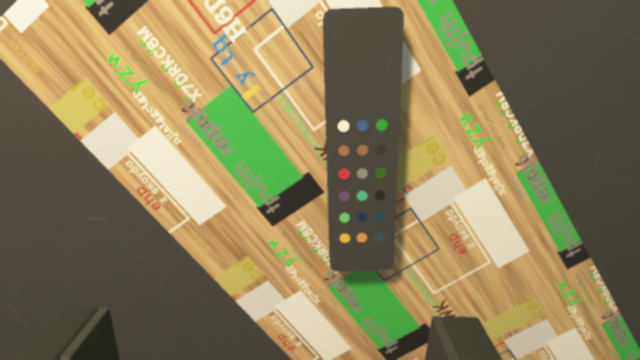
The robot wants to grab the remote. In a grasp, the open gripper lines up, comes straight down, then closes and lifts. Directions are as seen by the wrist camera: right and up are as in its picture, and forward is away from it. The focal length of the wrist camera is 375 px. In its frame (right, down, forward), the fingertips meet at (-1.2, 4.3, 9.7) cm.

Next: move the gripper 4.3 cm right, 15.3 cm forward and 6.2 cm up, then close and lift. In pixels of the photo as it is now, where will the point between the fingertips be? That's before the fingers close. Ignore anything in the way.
(365, 150)

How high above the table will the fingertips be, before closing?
1.0 cm

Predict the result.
It's held firmly, and lifts cleanly.
